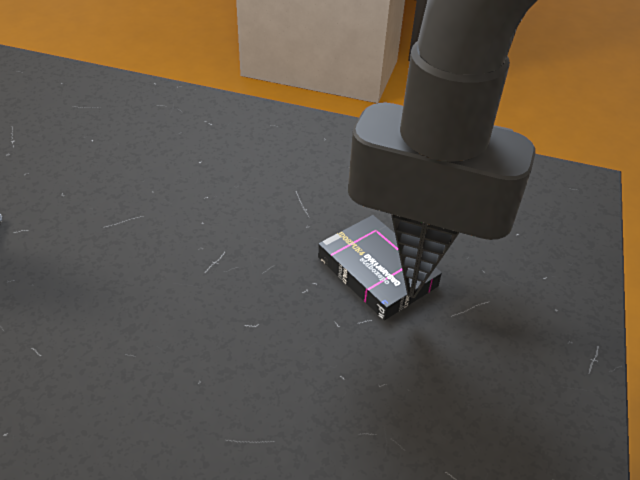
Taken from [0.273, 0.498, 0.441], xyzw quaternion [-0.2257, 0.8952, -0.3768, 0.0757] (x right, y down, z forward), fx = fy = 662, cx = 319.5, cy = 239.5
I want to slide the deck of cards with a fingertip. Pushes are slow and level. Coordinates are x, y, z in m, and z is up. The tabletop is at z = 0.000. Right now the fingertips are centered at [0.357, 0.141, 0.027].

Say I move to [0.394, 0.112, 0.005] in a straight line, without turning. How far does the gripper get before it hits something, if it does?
About 0.022 m
